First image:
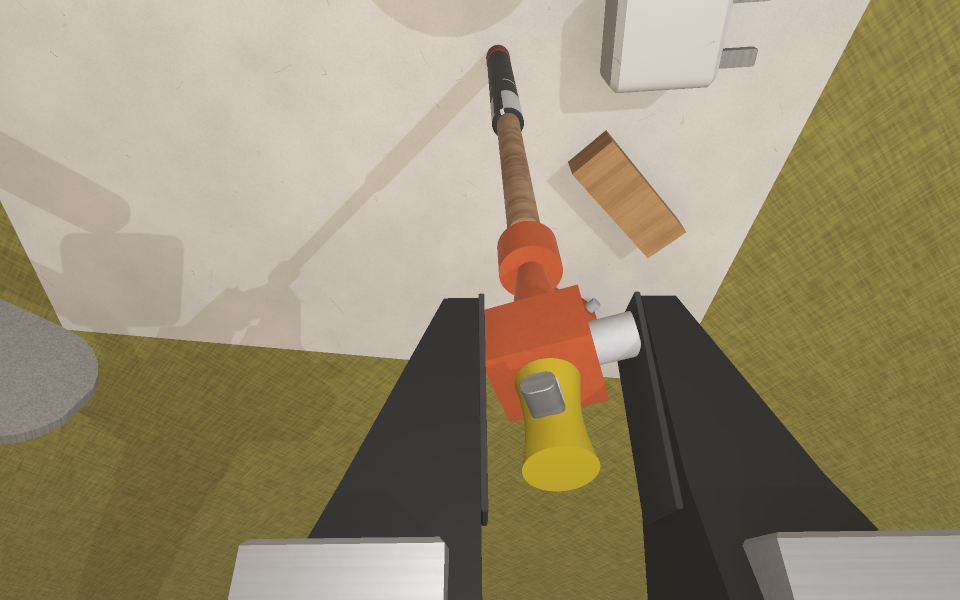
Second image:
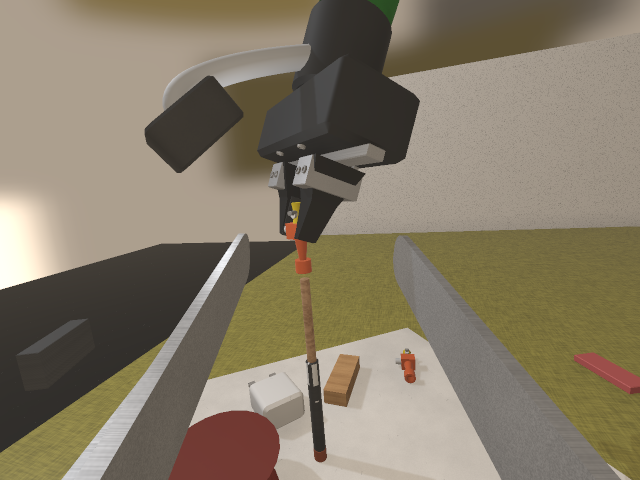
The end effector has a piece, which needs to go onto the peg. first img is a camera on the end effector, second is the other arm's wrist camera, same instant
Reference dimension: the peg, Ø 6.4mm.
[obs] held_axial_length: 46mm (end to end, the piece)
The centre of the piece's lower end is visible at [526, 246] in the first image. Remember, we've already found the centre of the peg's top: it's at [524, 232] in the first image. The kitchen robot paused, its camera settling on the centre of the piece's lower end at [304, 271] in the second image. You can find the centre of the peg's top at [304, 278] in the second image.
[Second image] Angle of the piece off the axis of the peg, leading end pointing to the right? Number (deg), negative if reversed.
0
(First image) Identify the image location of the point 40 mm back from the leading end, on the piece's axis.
[553, 423]
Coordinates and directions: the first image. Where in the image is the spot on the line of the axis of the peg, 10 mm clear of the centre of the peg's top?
[529, 262]
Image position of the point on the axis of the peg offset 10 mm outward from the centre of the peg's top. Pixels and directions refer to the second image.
[303, 264]
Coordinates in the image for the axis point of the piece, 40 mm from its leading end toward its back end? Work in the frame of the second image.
[298, 212]
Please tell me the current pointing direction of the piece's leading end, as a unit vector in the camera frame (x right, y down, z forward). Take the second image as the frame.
[0.08, 0.98, 0.17]
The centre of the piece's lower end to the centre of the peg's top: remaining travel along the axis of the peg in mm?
4.9 mm
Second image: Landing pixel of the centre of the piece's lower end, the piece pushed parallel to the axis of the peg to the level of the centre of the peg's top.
[304, 278]
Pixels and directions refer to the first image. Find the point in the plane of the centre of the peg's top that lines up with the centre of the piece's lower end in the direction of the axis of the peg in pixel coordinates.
[524, 232]
